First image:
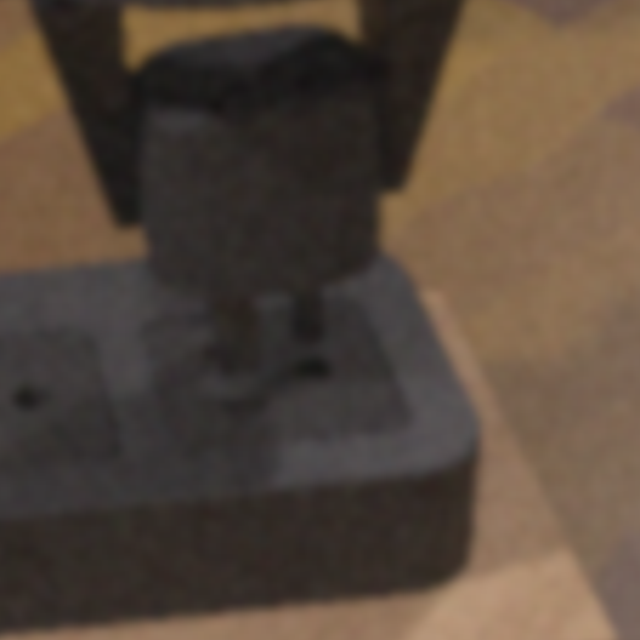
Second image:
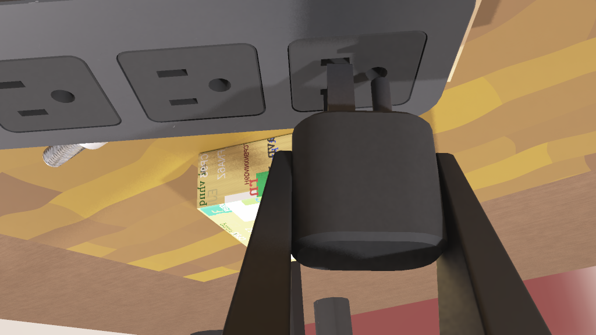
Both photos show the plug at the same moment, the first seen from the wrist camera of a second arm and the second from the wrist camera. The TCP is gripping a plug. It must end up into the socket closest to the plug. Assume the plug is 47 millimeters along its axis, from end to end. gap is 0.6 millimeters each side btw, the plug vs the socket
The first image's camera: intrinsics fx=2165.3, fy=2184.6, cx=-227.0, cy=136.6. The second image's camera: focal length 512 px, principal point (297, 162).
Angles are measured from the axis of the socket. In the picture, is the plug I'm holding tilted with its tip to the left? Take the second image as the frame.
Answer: No

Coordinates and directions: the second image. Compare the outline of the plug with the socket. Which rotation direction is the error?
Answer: Clockwise

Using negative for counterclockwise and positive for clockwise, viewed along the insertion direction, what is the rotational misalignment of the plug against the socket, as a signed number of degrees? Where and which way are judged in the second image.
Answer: +3.2°

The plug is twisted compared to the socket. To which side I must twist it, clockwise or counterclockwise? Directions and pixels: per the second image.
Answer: Counterclockwise

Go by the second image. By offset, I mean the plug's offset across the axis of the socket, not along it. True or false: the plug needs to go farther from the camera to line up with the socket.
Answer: True

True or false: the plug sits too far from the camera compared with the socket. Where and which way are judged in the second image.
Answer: False

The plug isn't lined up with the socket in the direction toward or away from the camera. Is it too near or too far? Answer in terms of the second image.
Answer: Too near
